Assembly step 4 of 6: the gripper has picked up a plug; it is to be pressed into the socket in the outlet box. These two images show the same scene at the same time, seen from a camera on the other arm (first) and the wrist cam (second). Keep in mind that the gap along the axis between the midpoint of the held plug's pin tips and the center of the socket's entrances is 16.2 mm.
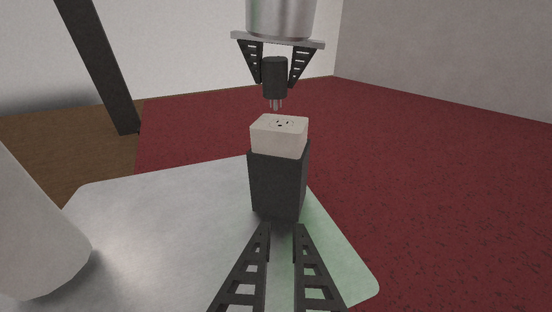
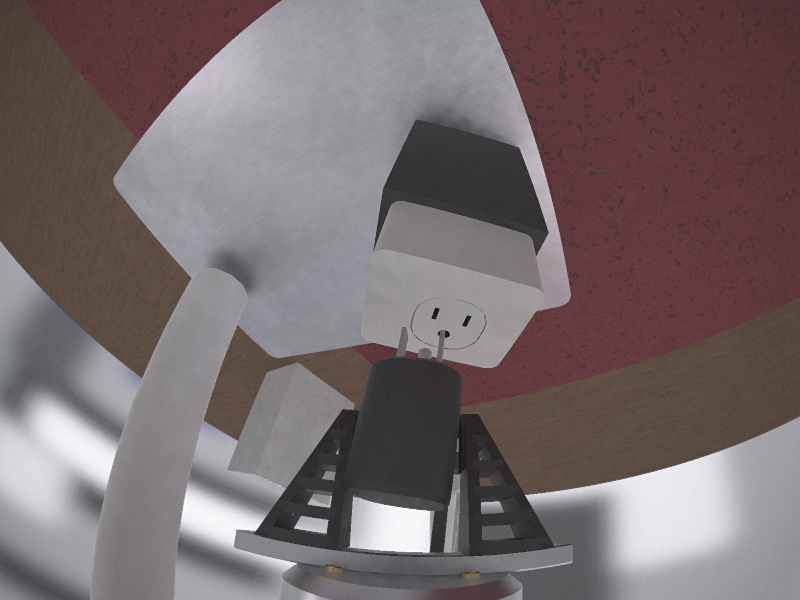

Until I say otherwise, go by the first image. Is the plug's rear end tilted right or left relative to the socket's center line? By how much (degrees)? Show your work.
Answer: Leading end at [275, 108]
50 mm back along its center line: [274, 63]
If it were straight, that would be at [275, 63]
The difference has a component of 0.5 px left
At about 0.92 px/mm, that's 0.5 / 0.92 = 0.5 mm
Its rear end leans asin(0.5 / 50) = 1° that way, so its leading end points right
Answer: left, 1 degree

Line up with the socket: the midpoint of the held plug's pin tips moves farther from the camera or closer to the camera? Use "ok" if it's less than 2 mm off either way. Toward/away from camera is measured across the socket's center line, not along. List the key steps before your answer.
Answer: The first image: leading end at [275, 108], socket at [281, 123]
The second image: leading end at [424, 341], socket at [447, 325]
Let g be the gap along the axis, d the offset away from the first image's camera, and s the offset to the right in the first image
s ≈ -6.6 mm
In the first image it looks 18.7 mm out along the axis: 0.92 g + 0.38 d + 0.01 s = 18.7
In the second image it looks 6.4 mm out along the axis: 0.76 g - 0.64 d - 0.05 s = 6.4
Solving: g = 16.3 mm, d = 9.9 mm
Answer: closer

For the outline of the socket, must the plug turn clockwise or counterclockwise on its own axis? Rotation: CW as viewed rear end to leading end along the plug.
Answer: clockwise

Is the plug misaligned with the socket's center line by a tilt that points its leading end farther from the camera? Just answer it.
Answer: yes
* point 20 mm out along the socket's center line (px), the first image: [281, 107]
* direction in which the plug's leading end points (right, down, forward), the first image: [0.02, 0.81, 0.59]
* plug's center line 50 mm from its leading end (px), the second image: [400, 485]
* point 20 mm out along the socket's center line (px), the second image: [443, 367]
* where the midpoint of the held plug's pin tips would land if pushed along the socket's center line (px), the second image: [429, 307]
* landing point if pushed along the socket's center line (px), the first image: [275, 120]

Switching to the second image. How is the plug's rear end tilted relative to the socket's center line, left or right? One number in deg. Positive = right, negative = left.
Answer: 0
